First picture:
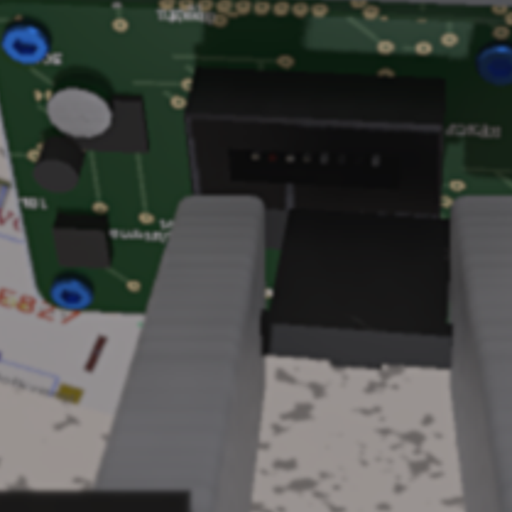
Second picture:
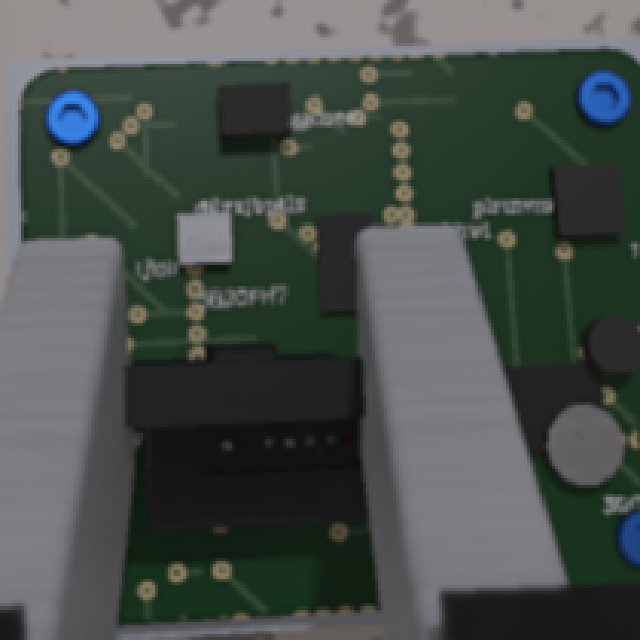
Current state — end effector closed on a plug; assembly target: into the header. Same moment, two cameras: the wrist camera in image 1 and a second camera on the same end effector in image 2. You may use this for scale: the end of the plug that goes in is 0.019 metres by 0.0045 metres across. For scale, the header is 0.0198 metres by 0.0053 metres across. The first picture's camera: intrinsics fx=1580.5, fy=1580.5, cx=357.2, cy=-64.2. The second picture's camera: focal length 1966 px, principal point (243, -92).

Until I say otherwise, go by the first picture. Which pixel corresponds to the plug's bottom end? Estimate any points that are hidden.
(371, 225)
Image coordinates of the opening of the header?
(314, 169)
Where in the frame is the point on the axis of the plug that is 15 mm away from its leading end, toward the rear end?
(358, 322)
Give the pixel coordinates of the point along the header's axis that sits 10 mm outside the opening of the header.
(304, 234)
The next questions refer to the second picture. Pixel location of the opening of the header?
(301, 441)
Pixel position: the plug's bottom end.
(229, 380)
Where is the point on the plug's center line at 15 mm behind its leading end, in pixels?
(242, 389)
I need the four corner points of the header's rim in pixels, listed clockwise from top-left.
(196, 418), (402, 407), (406, 465), (198, 476)
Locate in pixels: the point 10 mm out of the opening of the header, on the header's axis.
(312, 443)
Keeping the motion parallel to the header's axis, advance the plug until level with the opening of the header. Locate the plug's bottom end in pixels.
(227, 381)
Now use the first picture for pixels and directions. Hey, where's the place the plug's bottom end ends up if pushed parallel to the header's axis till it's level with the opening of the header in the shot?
(373, 208)
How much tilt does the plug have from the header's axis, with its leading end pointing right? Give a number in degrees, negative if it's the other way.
1
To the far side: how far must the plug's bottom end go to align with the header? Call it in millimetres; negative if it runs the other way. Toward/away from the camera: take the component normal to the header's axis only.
-5.2
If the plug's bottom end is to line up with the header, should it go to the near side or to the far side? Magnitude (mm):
Near side, 5.2 mm
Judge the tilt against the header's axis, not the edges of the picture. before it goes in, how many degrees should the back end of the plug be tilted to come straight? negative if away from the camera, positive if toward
-4°
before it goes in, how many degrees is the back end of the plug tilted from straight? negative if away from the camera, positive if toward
+4°
